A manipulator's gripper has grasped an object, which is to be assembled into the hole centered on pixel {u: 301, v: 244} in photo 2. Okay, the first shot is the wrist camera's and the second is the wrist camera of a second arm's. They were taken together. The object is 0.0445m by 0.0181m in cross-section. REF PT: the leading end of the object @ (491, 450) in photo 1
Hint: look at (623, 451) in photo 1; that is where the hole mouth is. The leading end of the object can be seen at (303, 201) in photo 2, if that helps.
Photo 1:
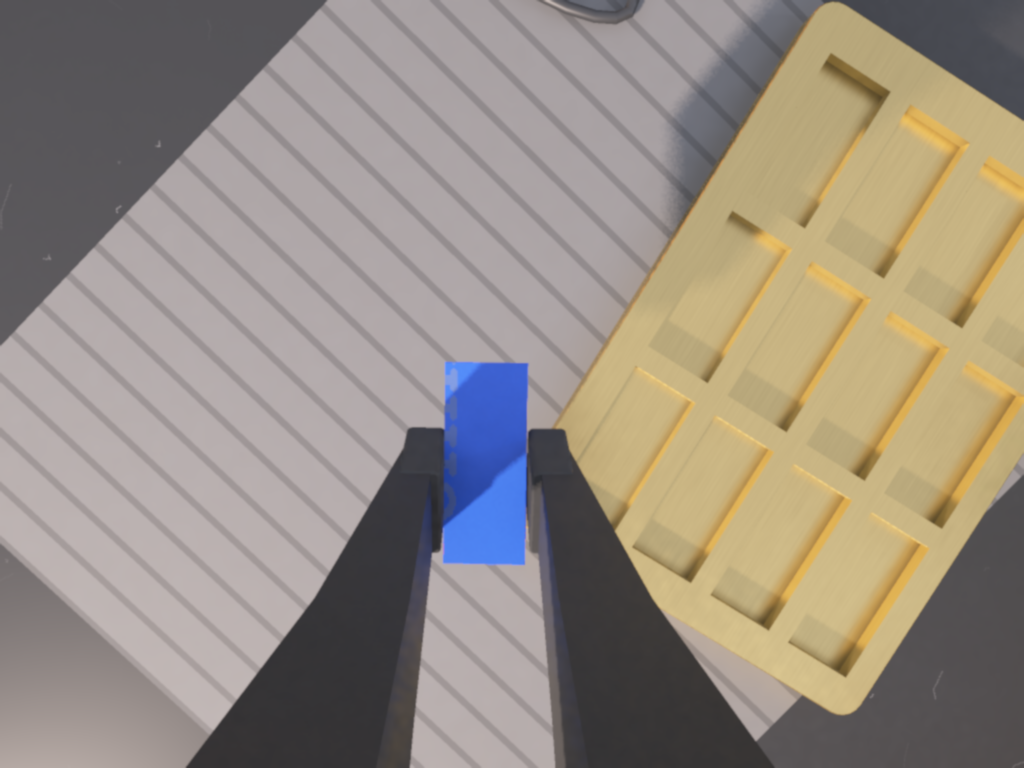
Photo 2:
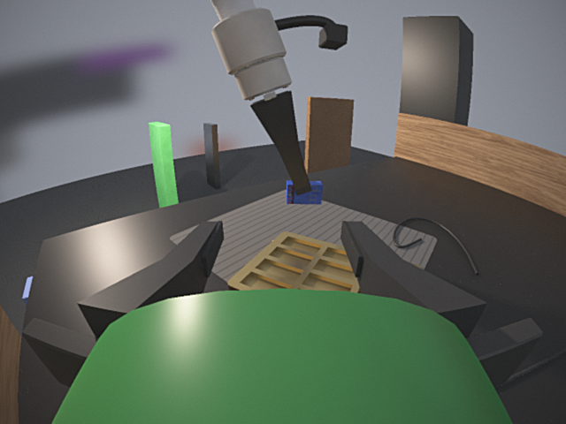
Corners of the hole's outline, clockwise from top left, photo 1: (635, 365), (695, 403), (612, 535), (552, 499)
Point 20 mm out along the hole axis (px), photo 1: (635, 460)
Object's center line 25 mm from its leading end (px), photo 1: (485, 463)
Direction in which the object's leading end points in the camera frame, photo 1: [0.03, -0.03, 1.00]
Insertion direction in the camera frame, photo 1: [-0.01, -0.05, 1.00]
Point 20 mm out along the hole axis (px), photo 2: (302, 230)
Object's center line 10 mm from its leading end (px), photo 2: (303, 194)
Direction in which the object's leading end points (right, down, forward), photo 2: [-0.03, 0.93, 0.38]
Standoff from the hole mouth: 40.4 mm
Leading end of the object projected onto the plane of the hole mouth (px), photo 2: (301, 229)
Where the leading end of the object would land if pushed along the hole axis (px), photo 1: (492, 432)
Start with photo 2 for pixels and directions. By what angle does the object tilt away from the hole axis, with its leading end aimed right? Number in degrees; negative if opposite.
-1
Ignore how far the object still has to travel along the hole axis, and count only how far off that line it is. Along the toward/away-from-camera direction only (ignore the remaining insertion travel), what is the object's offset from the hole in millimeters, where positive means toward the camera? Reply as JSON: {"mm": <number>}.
{"mm": -40.7}
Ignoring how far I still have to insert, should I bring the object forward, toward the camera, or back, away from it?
I should bring it forward.
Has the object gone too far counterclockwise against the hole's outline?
Yes
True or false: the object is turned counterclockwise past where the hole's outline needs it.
True
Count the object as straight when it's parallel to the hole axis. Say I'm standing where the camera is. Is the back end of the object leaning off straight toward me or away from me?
Away
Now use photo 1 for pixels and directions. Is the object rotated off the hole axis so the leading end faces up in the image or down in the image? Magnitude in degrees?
Down, 1°
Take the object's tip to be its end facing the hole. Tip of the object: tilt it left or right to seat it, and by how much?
Left by 2°
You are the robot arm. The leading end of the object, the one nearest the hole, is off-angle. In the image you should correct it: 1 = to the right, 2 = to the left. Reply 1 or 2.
2
